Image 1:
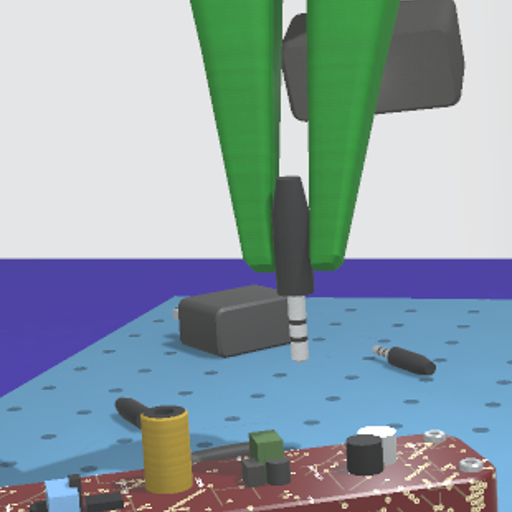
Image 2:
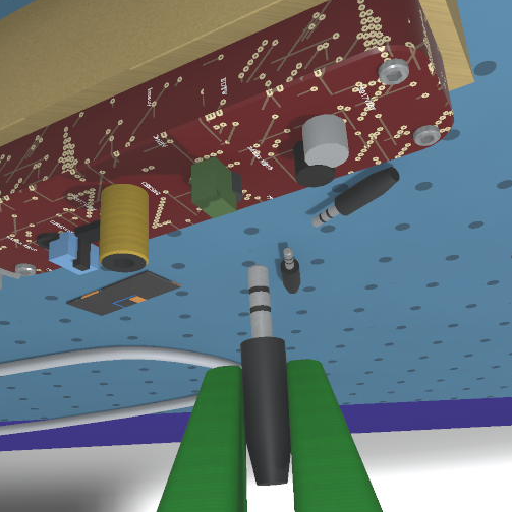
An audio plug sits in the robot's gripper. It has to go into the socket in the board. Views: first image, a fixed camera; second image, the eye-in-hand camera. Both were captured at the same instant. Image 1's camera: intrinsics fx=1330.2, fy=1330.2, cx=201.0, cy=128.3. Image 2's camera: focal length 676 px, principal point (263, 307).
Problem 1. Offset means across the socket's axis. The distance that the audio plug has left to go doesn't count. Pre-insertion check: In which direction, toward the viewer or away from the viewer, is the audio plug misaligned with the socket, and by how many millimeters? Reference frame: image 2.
Toward the viewer, 14 mm
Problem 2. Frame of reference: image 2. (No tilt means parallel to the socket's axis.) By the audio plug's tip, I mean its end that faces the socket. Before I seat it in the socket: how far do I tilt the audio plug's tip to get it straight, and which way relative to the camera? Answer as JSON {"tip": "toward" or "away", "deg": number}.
{"tip": "away", "deg": 2.0}
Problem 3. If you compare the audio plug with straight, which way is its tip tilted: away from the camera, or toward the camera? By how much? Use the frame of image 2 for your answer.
Toward the camera, 2.0 degrees
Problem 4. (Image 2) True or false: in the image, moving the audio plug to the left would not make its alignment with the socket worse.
True
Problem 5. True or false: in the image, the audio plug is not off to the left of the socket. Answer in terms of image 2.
True
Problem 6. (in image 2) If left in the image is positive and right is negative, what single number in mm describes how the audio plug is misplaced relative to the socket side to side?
-24 mm
